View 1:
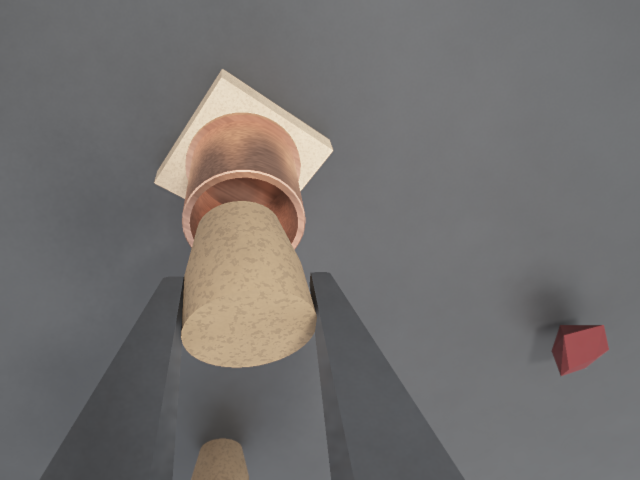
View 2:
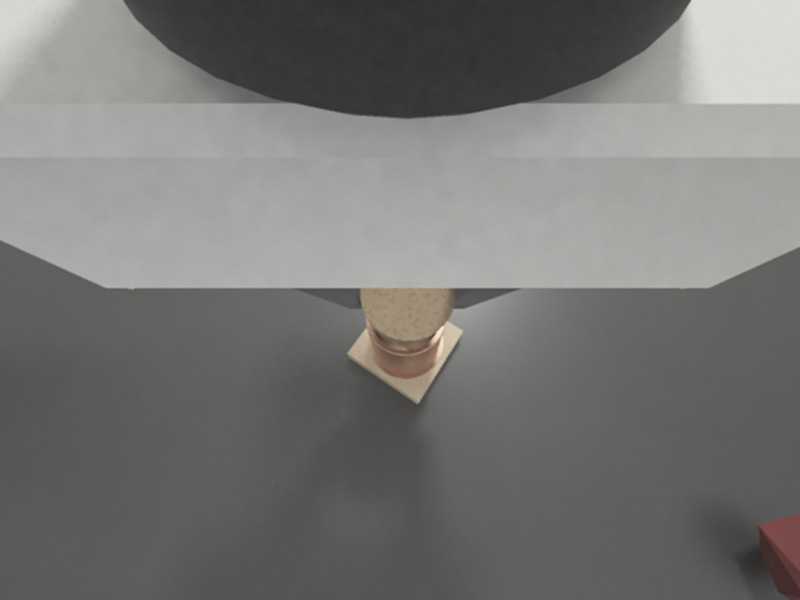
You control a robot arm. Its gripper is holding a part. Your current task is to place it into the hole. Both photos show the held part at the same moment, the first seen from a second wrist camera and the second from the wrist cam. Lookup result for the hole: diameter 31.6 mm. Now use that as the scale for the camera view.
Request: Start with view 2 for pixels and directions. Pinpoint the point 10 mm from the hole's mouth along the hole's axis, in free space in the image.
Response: (405,307)
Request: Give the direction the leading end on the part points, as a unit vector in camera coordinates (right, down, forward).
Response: [-0.08, 0.24, 0.97]
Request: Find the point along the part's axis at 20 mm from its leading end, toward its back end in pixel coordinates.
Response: (405,302)
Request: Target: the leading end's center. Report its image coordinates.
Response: (401,312)
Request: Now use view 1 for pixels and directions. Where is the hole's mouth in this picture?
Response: (244,225)
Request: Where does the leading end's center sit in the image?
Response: (239,231)
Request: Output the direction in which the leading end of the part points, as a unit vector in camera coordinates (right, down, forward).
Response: [-0.19, -0.72, 0.67]
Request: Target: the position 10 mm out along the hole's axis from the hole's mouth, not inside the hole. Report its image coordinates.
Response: (245,244)
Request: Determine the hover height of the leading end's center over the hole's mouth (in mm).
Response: 3.8
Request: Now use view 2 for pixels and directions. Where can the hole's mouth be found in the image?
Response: (405,316)
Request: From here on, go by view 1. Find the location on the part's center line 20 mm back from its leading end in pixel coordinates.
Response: (245,286)
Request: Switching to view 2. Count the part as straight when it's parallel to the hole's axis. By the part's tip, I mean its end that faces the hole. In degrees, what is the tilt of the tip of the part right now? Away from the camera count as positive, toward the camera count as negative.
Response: +11°
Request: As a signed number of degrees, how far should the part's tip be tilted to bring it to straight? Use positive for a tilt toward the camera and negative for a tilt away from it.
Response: +11°
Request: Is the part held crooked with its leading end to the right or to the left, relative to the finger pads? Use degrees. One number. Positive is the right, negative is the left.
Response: -5
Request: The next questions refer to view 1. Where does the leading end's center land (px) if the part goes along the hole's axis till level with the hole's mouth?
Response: (239,224)
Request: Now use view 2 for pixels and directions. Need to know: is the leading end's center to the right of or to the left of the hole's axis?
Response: Left
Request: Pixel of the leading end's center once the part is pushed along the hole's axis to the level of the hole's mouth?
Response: (402,315)
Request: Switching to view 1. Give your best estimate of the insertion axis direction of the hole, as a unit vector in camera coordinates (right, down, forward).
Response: [-0.13, -0.58, 0.81]
